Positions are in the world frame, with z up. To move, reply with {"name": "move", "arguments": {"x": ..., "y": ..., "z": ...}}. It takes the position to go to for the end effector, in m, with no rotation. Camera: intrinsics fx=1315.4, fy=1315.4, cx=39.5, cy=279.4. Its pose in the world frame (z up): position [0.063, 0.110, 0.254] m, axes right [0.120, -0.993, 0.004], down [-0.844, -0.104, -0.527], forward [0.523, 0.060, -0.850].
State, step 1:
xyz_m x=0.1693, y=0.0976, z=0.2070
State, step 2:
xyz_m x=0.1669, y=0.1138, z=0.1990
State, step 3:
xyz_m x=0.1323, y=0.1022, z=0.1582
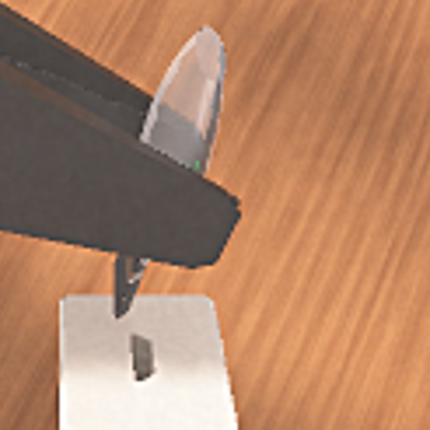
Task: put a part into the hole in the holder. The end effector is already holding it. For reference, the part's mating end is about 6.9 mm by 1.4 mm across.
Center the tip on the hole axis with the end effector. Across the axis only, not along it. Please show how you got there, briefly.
Now at x=0.1323, y=0.1022, z=0.1582
Move by x=-0.0049, y=-0.0026, z=0.0023
x: 0.1323 - 0.0049 = 0.1274
y: 0.1022 - 0.0026 = 0.0996
z: 0.1582 + 0.0023 = 0.1605
So: {"name": "move", "arguments": {"x": 0.1274, "y": 0.0996, "z": 0.1605}}
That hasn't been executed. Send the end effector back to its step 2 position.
{"name": "move", "arguments": {"x": 0.1669, "y": 0.1138, "z": 0.1990}}
